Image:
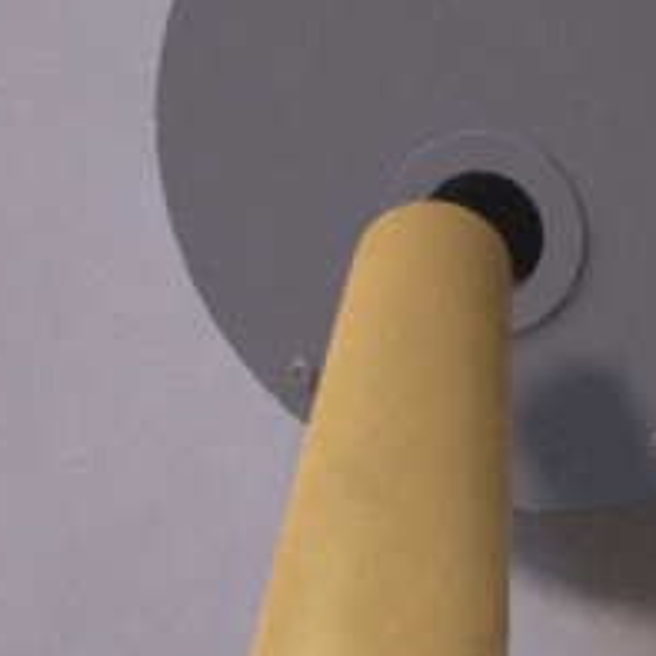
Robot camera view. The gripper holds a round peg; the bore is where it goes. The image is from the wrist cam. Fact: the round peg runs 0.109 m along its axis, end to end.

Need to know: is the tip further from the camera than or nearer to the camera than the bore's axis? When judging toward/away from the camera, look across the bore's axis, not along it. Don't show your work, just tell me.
Nearer
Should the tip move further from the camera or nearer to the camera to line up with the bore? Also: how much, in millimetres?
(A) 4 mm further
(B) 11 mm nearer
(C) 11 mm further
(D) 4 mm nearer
A
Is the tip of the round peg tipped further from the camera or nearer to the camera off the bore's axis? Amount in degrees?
10° further
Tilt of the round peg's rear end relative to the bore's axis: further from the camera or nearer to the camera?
Nearer
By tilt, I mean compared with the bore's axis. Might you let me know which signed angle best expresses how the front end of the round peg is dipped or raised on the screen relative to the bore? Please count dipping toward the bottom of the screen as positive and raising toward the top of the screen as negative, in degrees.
-23°
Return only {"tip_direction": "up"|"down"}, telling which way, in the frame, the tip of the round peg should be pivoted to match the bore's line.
{"tip_direction": "down"}
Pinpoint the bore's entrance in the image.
(480, 235)
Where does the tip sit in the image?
(432, 272)
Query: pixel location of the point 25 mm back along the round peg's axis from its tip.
(418, 371)
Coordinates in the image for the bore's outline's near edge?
(541, 217)
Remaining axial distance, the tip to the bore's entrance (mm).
33 mm
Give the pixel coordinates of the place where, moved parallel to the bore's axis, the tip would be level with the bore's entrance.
(507, 248)
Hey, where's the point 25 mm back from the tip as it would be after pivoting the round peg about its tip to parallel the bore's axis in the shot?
(349, 301)
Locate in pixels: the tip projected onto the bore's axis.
(399, 257)
